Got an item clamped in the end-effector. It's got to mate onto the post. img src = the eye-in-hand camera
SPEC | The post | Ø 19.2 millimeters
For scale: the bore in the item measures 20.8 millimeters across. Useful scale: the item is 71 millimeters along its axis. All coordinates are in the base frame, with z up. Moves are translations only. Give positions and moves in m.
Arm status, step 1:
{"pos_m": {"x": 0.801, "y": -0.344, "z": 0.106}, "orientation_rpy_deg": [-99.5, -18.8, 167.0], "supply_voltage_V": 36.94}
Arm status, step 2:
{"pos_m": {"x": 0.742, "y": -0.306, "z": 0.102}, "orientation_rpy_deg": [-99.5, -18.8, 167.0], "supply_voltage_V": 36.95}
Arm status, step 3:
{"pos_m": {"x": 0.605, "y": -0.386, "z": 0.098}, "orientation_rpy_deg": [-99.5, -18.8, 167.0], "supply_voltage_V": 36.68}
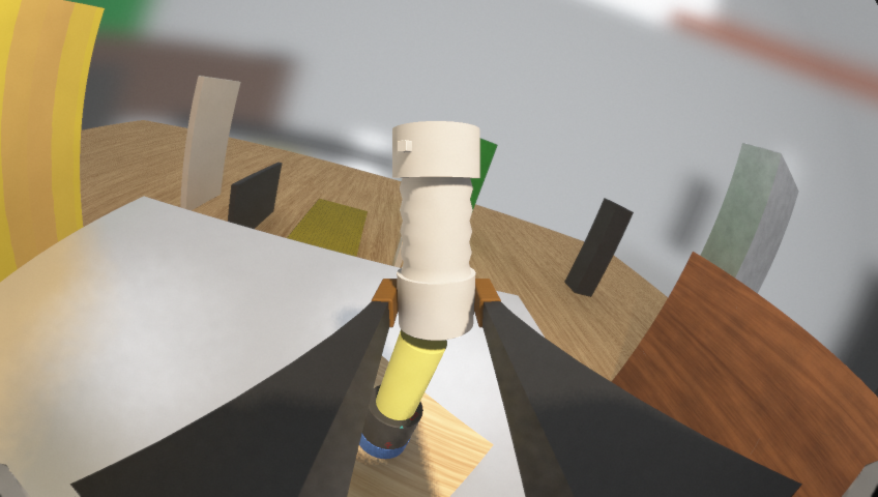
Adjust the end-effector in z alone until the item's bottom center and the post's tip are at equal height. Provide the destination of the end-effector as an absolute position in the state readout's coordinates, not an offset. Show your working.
Now at {"x": 0.605, "y": -0.386, "z": 0.098}
Move by {"x": 0.000, "y": 0.000, "z": -0.007}
x: 0.605 + 0.000 = 0.605
y: -0.386 + 0.000 = -0.386
z: 0.098 - 0.007 = 0.091
Final answer: {"x": 0.605, "y": -0.386, "z": 0.091}
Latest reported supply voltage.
36.68 V
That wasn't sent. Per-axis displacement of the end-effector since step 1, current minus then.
{"x": -0.196, "y": -0.042, "z": -0.008}
